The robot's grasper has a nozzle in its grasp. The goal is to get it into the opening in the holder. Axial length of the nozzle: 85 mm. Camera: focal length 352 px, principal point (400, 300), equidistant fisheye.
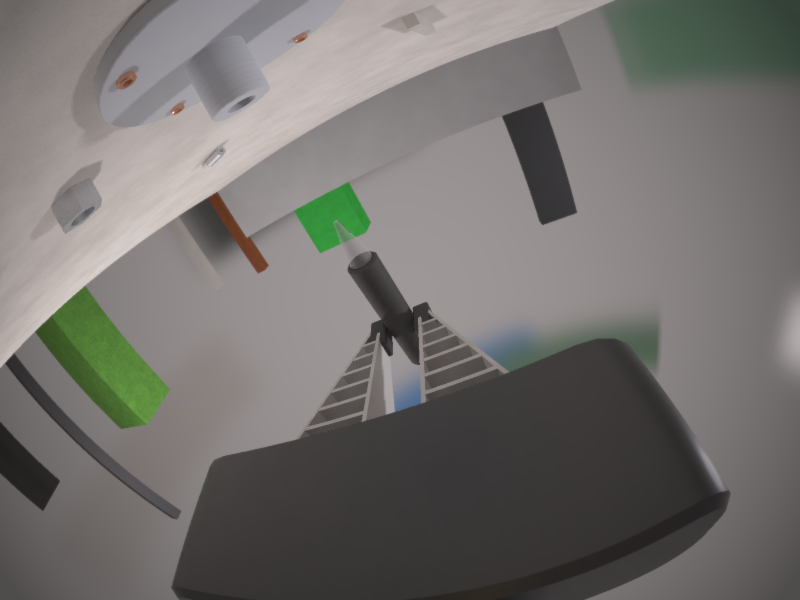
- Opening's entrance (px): (241, 104)
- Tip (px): (335, 221)
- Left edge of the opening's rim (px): (227, 112)
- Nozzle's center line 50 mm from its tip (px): (393, 309)
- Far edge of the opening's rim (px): (243, 106)
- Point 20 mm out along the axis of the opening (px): (267, 149)
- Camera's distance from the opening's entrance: 13.6 cm
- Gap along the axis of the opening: 57.4 mm
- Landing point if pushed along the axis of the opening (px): (261, 94)
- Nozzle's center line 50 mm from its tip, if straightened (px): (393, 318)
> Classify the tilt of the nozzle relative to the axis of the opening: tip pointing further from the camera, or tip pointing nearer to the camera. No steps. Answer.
Nearer
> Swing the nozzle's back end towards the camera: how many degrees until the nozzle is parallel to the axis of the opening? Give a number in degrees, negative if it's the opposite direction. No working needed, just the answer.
7
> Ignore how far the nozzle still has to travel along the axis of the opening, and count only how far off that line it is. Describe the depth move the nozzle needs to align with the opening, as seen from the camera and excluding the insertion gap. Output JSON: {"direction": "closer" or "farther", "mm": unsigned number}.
{"direction": "closer", "mm": 3.1}
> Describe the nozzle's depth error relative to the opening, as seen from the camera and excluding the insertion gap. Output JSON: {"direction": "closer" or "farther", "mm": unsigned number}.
{"direction": "farther", "mm": 3.1}
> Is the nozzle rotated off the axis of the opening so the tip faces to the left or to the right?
Left
